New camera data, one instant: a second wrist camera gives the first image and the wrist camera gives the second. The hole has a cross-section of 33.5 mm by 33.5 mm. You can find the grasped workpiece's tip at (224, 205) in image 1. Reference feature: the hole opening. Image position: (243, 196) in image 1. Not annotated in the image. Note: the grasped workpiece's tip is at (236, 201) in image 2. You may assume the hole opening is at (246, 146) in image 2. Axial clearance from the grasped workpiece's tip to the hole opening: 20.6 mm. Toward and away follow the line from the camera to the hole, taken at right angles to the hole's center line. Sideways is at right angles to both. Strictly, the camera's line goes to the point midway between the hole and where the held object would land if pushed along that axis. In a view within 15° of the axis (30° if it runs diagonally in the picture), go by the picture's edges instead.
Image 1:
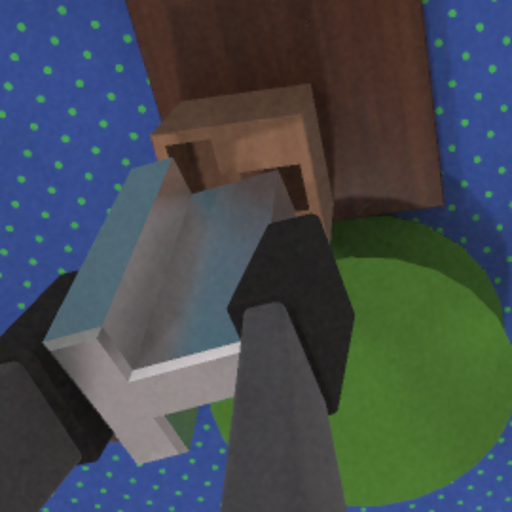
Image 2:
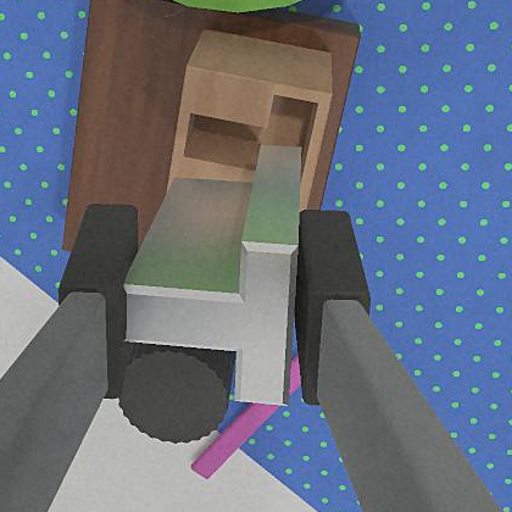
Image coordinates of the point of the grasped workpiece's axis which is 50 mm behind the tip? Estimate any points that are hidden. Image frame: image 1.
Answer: (191, 341)

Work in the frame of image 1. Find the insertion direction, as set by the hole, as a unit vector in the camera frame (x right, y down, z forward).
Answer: [-0.07, -0.46, 0.89]

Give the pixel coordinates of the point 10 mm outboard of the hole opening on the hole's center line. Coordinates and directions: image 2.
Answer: (243, 162)

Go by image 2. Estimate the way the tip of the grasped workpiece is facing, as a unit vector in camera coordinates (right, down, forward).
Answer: [0.10, -0.19, 0.98]

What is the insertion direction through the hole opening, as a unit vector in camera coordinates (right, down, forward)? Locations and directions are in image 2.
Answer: [0.11, -0.32, 0.94]

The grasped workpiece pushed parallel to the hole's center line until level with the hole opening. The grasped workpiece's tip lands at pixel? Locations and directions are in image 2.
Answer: (243, 165)

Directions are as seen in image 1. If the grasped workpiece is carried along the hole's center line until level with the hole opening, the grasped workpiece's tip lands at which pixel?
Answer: (238, 176)

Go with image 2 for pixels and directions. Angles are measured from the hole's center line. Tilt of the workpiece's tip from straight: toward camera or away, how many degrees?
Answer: Away, 8°

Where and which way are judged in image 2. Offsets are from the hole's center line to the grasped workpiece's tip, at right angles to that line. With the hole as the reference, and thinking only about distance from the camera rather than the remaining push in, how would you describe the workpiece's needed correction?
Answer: Closer to the camera

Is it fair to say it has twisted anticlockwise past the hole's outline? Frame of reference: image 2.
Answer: Yes

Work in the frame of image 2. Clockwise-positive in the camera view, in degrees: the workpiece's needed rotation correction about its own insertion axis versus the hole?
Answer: 8°
